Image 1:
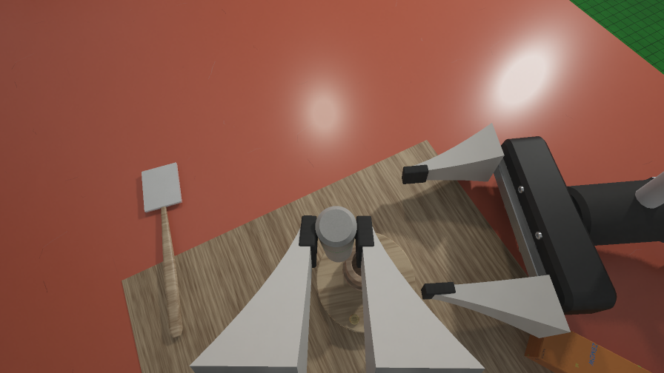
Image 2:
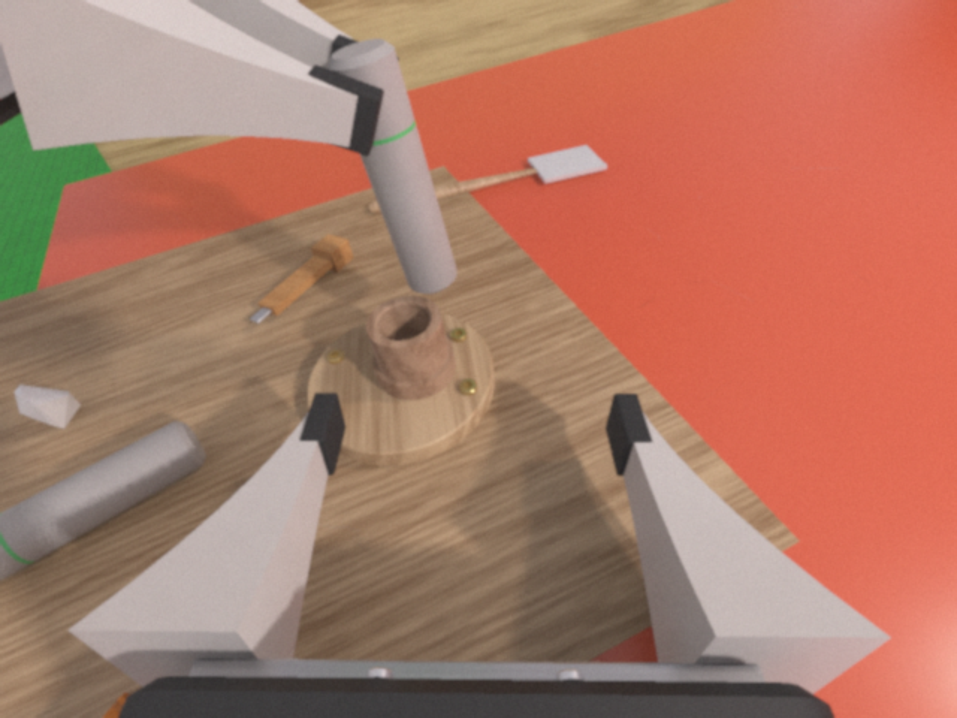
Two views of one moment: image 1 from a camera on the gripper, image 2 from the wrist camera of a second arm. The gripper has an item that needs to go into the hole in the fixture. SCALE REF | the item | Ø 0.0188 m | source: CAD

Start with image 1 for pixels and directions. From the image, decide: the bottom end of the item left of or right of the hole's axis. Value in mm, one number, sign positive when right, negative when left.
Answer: -18.5
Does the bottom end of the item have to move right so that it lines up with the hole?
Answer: Yes
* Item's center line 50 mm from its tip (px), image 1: [337, 236]
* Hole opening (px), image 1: [366, 262]
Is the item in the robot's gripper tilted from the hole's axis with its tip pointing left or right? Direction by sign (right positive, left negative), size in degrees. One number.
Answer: 1
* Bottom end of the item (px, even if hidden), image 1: [338, 248]
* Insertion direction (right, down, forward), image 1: [0.02, 0.41, 0.91]
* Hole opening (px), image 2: [403, 320]
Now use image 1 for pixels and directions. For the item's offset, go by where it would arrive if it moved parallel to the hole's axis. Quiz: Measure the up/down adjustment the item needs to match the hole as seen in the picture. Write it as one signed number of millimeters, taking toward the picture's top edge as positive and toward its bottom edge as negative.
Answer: -9.3 mm
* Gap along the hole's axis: 2.1 mm
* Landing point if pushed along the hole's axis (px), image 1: [338, 249]
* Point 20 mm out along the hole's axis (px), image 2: [391, 275]
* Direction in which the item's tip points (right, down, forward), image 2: [0.21, 0.70, 0.68]
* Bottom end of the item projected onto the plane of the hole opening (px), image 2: [434, 285]
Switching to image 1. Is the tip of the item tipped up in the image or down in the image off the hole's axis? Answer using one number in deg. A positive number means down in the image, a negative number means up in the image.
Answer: -6
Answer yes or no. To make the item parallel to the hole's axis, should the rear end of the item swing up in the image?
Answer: Yes
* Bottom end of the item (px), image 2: [433, 281]
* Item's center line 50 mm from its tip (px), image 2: [391, 152]
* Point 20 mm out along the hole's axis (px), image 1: [368, 256]
